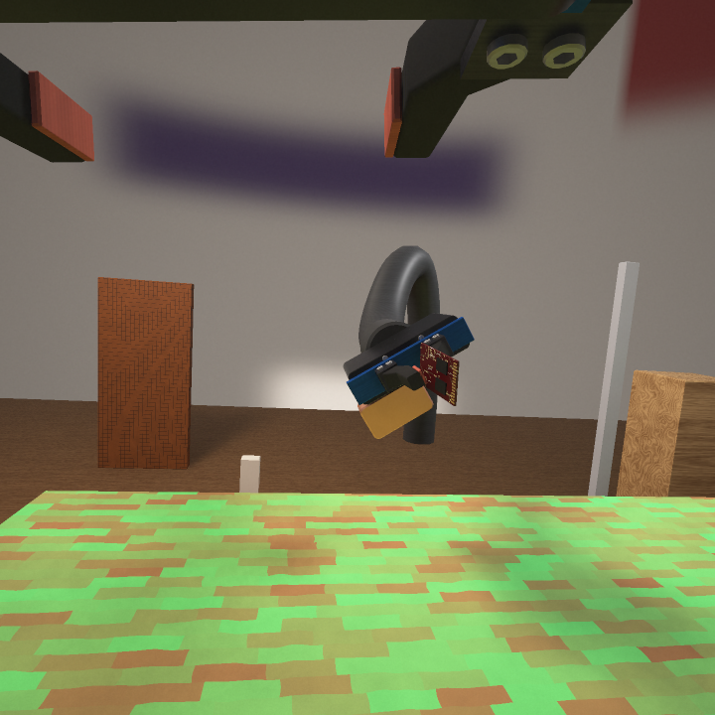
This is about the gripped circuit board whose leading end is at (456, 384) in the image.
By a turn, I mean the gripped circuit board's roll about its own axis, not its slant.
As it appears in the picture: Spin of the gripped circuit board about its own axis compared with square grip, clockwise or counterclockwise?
clockwise
